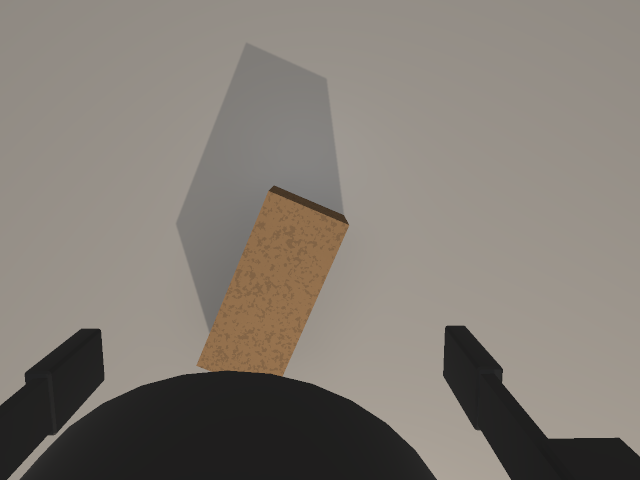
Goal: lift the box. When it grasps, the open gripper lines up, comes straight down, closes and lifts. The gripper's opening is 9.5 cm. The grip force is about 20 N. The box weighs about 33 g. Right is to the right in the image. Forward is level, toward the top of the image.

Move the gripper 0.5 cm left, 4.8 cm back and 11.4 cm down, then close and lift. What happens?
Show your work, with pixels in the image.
Open fingertips: (187, 358) and (374, 356)
Their height above the table: 1.7 cm
Way in: clear.
The fingers overlap it by 2.0 cm from their tips.
Width at the pads: 4.1 cm
Once gripped, the pads press on it about 5° from head-on.
Weight: about 33 g
Center of mass: (273, 286), 4.0 cm horizontally from the middle of where it's gripped
The pads can hold that.
Answer: It's held firmly, and lifts cleanly.

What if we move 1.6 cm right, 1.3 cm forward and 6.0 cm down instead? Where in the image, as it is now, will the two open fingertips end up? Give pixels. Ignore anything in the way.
(201, 262) and (446, 261)

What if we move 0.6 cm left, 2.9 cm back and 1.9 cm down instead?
(113, 418) and (406, 414)

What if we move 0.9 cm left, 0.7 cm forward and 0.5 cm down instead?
(78, 323) and (410, 320)

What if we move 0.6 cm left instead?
(81, 354) and (422, 351)

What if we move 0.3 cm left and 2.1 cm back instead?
(96, 424) and (429, 420)

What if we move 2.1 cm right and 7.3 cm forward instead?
(164, 81) and (533, 82)

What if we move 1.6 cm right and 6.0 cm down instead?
(204, 295) and (446, 293)

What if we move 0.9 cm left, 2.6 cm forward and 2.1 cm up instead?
(22, 282) and (432, 279)
